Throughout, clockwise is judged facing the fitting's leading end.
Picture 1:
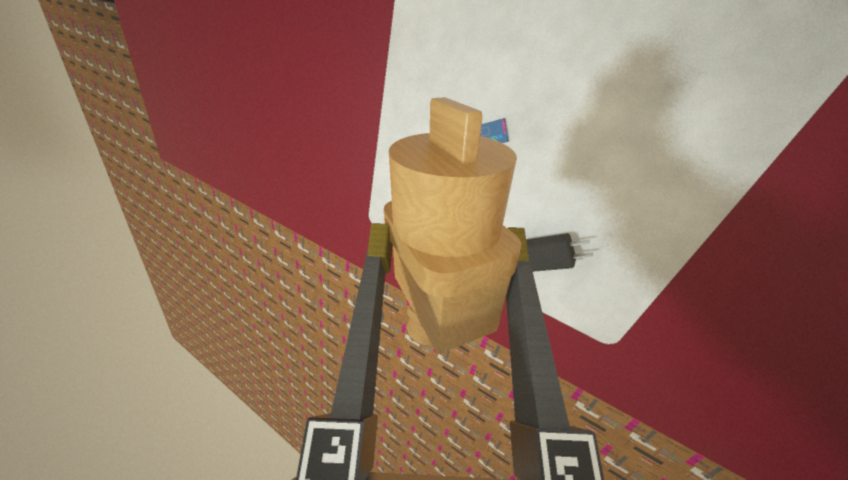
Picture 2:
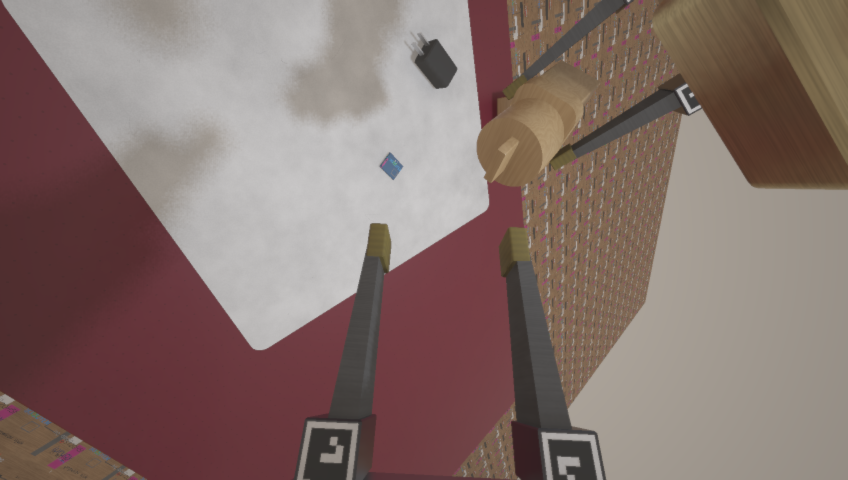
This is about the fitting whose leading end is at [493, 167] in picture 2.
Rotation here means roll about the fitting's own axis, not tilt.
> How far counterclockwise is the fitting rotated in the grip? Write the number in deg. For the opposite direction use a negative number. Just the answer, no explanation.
+26.3

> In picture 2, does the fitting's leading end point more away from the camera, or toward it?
toward
